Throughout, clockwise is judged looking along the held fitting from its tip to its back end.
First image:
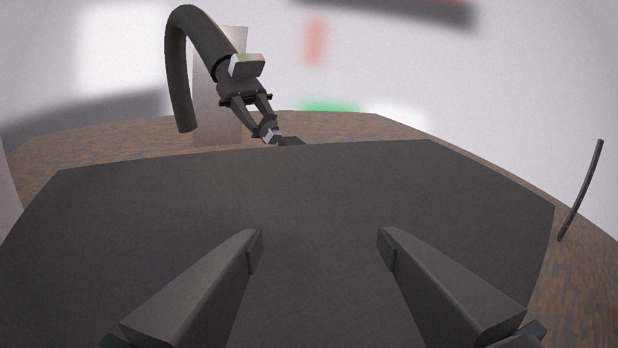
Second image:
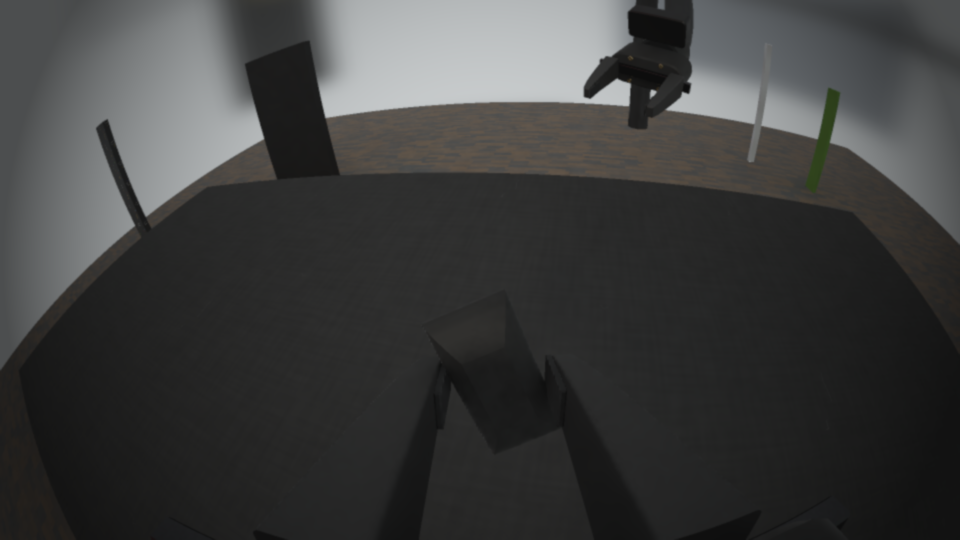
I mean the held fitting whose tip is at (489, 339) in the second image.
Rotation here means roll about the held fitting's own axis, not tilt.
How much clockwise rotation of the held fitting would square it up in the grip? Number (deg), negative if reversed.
-22
